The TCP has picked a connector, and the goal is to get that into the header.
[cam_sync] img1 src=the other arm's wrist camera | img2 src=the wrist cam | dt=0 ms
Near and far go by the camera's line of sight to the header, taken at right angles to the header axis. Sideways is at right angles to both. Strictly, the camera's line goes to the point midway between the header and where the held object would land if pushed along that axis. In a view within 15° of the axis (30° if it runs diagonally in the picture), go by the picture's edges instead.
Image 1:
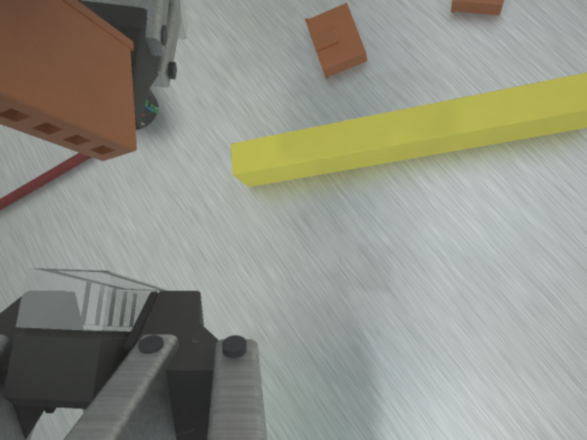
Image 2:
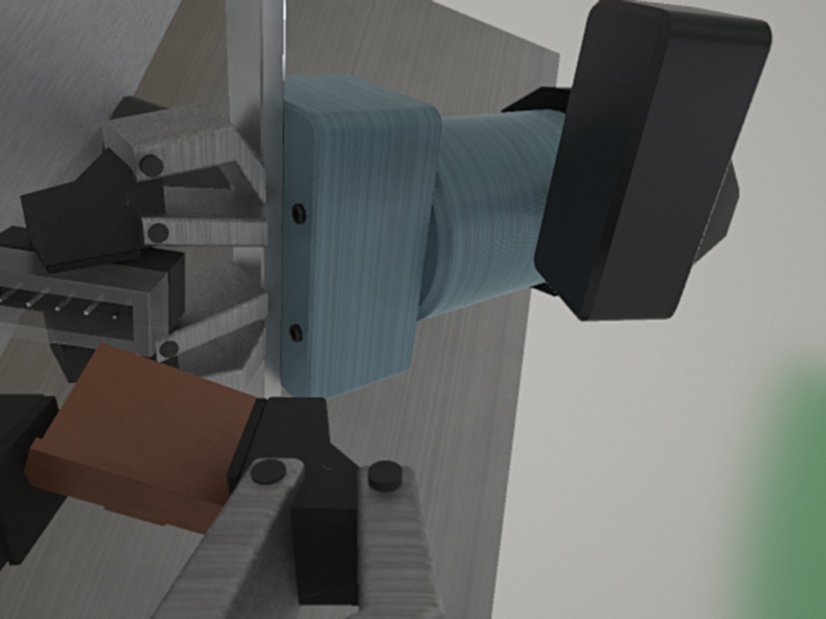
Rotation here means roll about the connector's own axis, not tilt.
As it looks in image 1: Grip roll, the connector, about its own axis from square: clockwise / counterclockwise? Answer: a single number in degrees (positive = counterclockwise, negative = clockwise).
27

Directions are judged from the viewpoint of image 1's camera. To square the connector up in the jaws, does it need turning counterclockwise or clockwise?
Clockwise
